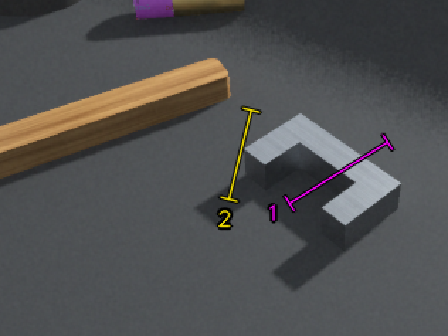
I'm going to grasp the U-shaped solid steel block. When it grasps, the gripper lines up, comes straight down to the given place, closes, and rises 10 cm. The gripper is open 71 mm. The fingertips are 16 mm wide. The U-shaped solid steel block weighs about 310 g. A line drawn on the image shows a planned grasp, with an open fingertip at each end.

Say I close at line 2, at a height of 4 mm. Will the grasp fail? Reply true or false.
true
